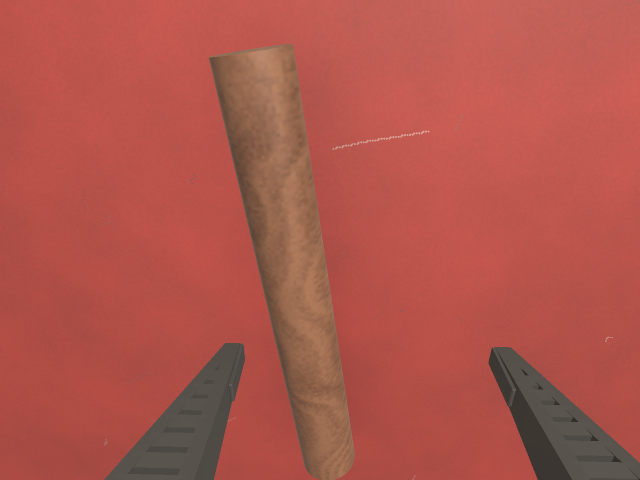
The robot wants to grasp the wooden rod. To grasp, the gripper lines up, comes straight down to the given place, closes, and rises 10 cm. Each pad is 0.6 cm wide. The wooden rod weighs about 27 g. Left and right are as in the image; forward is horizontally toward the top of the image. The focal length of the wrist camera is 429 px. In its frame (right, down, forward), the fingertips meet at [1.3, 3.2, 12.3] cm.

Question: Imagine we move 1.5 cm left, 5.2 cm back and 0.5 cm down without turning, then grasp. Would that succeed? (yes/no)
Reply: no

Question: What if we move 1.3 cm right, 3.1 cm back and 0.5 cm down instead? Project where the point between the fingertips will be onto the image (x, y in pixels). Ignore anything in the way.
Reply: [401, 415]

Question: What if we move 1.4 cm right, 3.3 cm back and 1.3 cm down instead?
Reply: [400, 400]

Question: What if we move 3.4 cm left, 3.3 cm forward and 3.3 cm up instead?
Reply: [199, 333]
